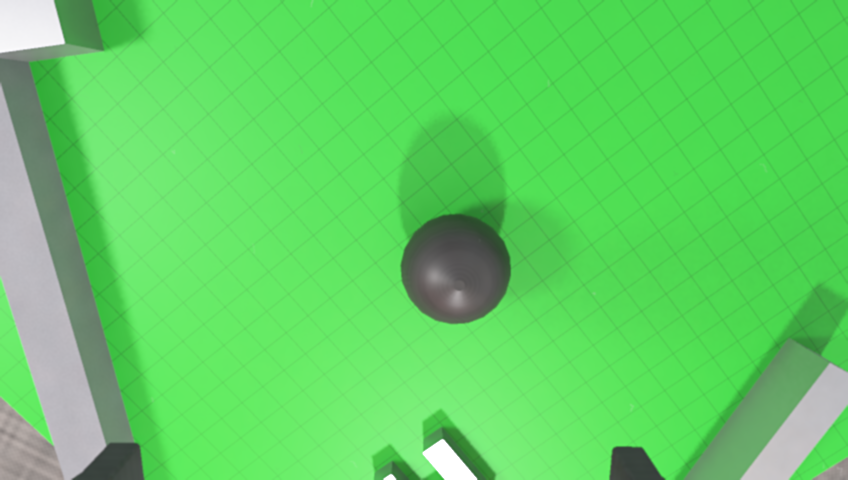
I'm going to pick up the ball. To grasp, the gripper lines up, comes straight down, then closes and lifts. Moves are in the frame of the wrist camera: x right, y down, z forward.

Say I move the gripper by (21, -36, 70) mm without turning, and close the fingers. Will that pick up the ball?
No
